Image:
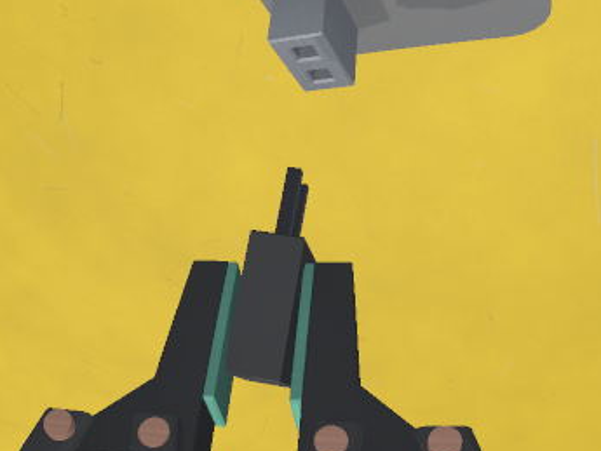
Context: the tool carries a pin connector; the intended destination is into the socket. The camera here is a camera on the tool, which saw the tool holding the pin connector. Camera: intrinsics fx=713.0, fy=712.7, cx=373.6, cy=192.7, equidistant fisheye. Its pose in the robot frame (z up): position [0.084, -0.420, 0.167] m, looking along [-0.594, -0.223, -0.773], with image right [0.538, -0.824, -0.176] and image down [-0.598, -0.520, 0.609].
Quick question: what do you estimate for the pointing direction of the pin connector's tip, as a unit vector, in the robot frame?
[0.45, 0.30, -0.84]
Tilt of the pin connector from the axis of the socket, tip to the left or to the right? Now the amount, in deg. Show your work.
Tip at [298, 177]
30 mm back along its center line: [268, 346]
If it were straight, that would be at [285, 346]
The difference has a component of 17.8 px to the left
At about 6.05 px/mm, that's 17.8 / 6.05 = 2.9 mm
Its back end leans asin(2.9 / 30) = 6° that way, so its tip points to the right
Answer: Right, 6°
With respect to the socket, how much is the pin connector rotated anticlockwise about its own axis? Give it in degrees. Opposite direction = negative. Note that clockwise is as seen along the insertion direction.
-14
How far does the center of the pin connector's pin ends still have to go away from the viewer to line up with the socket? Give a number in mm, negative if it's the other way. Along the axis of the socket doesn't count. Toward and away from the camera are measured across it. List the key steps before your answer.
Tip at [298, 177], socket at [312, 65]
Gap along the axis ≈ 21.1 mm
Pushed straight in, it lands at [308, 75]
Its miss has a component of 10.2 px away from the viewer
Scale that way ≈ 2.78 px/mm
Offset = 10.2 / 2.78 = 3.7 mm
Answer: -3.7
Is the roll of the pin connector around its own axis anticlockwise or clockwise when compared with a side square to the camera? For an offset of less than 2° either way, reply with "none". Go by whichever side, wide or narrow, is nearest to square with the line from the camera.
Anticlockwise
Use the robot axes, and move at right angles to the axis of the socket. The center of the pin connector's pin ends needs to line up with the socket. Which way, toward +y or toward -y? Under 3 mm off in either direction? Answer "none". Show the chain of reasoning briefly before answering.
Move to the right ≈ 0.7 mm, along [0.42, -0.88, -0.20]
Move away from the viewer ≈ -3.7 mm, along [-0.84, -0.29, -0.47]
y: 0.7 × -0.88 + -3.7 × -0.29 = 0.5 mm
Answer: none
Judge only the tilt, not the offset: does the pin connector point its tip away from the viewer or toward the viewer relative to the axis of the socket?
Toward
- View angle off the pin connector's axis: 72°
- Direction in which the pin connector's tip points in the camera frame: [0.15, -0.94, 0.31]
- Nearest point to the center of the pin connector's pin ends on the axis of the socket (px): [303, 169]
